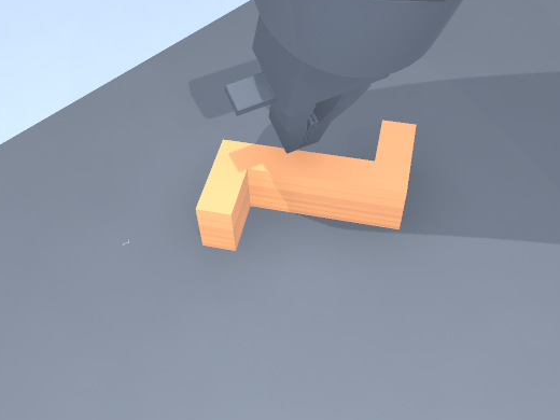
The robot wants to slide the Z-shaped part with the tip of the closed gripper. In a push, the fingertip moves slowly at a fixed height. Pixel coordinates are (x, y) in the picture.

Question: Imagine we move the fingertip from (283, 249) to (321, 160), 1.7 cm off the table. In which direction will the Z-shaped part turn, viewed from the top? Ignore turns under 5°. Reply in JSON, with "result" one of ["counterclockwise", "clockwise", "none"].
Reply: {"result": "none"}
